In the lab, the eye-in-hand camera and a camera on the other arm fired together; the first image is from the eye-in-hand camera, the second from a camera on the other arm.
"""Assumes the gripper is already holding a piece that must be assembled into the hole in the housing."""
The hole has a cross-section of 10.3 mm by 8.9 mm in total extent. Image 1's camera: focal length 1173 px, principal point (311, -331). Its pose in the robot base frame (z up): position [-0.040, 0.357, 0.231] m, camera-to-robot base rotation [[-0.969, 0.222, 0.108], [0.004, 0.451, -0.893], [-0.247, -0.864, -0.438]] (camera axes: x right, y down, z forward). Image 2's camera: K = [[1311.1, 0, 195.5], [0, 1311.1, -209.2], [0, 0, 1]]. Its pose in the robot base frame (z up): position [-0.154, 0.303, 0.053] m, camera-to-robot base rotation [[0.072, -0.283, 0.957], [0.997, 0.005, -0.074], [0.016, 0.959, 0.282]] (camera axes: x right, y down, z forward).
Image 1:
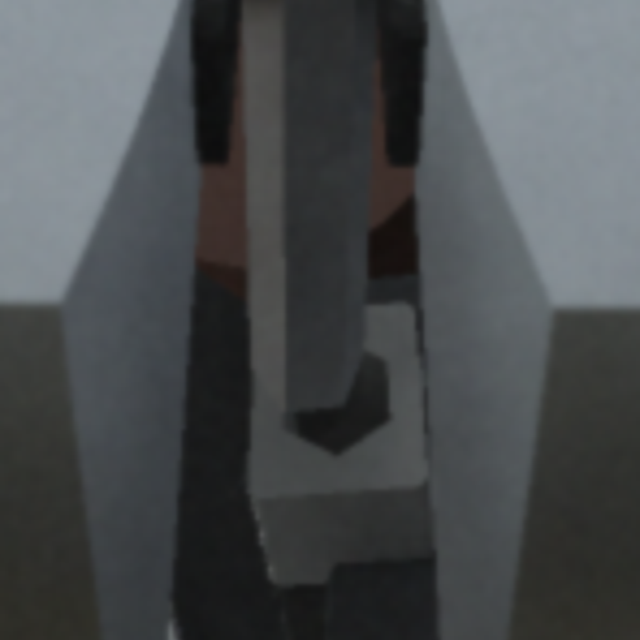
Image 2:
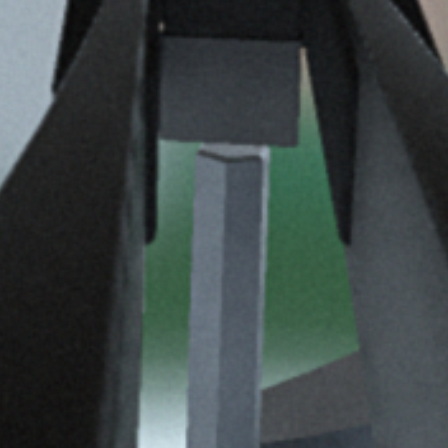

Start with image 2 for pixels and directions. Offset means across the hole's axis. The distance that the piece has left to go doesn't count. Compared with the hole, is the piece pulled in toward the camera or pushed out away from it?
Pushed out
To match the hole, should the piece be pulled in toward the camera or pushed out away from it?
Pulled in
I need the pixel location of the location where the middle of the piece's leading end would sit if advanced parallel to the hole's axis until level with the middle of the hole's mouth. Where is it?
(234, 111)
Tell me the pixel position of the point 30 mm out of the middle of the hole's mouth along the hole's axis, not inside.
(224, 351)
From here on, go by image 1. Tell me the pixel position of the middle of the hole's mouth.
(336, 394)
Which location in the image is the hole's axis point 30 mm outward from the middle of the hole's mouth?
(286, 136)
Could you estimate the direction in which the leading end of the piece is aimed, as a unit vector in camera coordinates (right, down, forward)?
[-0.01, 0.91, 0.42]
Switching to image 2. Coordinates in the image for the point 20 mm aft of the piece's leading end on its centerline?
(227, 312)
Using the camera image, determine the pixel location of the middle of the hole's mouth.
(231, 118)
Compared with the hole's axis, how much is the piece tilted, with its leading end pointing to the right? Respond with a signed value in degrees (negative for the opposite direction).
0
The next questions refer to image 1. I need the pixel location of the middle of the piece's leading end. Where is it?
(307, 365)
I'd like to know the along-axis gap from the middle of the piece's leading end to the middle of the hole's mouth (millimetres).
4 mm
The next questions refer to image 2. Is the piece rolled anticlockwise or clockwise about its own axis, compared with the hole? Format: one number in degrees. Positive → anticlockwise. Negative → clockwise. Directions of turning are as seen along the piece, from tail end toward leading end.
-22
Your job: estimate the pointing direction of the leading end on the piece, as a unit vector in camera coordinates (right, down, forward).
[0.03, -1.00, -0.03]
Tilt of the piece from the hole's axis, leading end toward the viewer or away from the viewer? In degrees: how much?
Away, 8°
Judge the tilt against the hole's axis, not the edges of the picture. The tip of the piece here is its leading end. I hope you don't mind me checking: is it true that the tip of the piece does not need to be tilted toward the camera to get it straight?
No
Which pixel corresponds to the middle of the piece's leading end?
(233, 146)
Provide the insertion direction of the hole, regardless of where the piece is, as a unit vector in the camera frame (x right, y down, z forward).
[0.02, -0.99, -0.17]
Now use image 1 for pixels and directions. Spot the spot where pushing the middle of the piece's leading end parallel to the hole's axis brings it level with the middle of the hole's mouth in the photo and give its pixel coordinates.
(314, 398)
